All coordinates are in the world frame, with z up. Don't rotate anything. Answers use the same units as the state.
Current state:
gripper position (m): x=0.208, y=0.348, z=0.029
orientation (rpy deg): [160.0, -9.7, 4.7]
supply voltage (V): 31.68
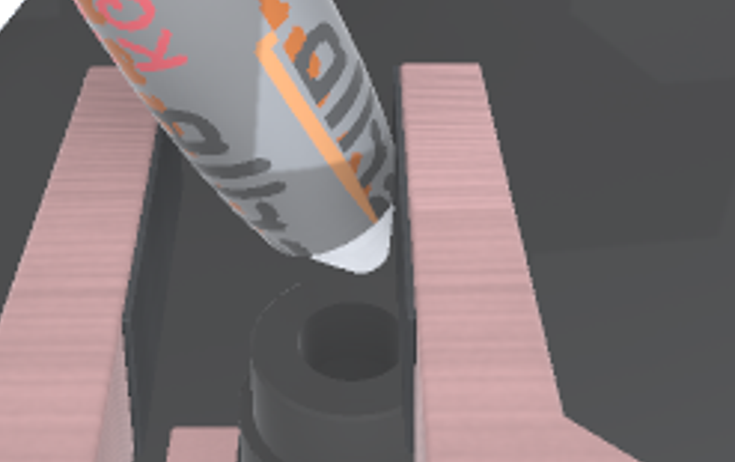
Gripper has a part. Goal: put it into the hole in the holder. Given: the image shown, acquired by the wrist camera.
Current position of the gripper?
x=0.208, y=0.348, z=0.029

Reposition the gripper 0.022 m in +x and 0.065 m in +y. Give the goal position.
x=0.230, y=0.413, z=0.029

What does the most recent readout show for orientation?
[160.0, -9.7, 4.7]
